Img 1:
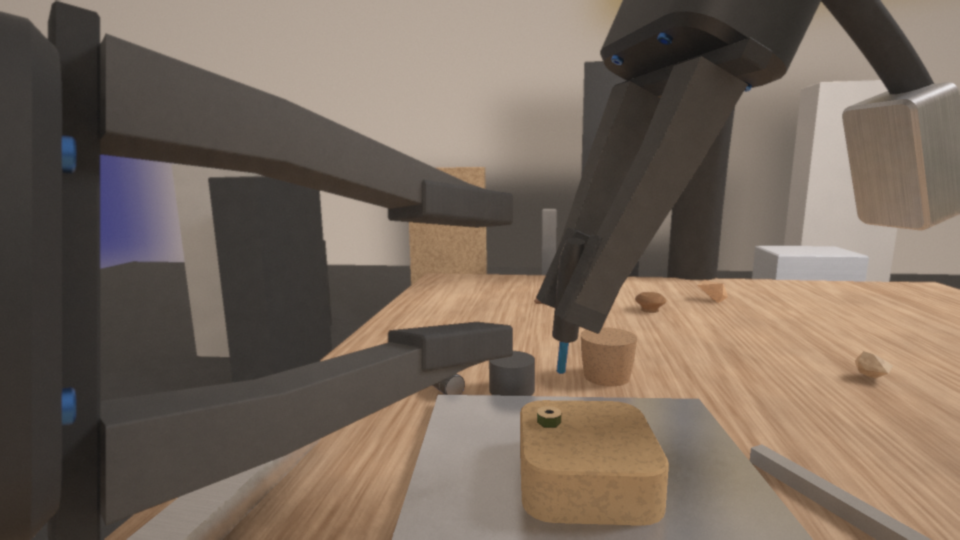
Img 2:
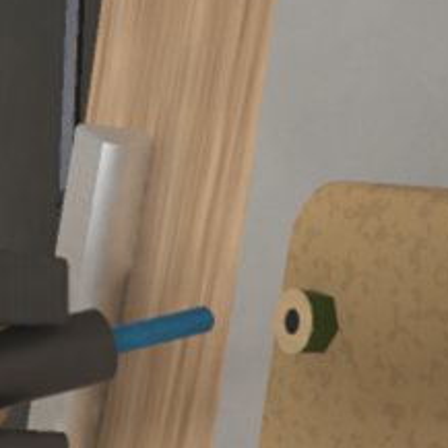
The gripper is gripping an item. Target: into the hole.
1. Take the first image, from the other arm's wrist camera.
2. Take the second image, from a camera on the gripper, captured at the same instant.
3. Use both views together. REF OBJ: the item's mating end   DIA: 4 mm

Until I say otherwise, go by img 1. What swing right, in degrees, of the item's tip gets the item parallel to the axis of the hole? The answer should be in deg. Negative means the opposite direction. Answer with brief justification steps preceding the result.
Tip at (560,372)
50 mm back along its center line: (573,264)
If it were straight, that would be at (563,255)
The difference has a component of 9.5 px right
At about 2.59 px/mm, that's 9.5 / 2.59 = 3.7 mm
Its rear end leans asin(3.7 / 50) = 4° that way, so its tip points left
Answer: 4

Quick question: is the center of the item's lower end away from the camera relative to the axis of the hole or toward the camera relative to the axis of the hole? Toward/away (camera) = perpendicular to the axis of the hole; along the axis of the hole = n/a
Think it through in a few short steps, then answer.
Img 1: tip at (560,372), hole at (549,411)
Img 2: tip at (209,318), hole at (292,321)
Let g be the gap along the axis, d the offset away from img 1's camera, and s the offset to the right in img 1
s ≈ 4.5 mm
In img 1 it looks 16.4 mm out along the axis: 0.89 g + 0.46 d - 0.01 s = 16.4
In img 2 it looks -0.3 mm across the axis (down is positive): -0.95 d + 0.3 s = -0.3
Solving: g = 17.6 mm, d = 1.7 mm
Answer: away

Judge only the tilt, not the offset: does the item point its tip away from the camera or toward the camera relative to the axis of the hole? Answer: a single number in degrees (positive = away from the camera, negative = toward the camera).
12

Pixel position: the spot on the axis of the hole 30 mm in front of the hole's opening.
(550,345)

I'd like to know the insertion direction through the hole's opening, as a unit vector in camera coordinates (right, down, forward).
[0.01, 0.98, 0.20]

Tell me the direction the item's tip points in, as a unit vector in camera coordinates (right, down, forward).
[-0.03, 0.91, 0.41]

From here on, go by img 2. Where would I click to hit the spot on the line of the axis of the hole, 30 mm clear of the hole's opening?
(118,318)

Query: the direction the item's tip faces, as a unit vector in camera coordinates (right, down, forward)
[0.92, -0.23, 0.32]

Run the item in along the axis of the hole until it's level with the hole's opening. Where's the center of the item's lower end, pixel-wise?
(311,319)

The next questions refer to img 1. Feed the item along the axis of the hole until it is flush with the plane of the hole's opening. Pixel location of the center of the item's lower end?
(560,410)
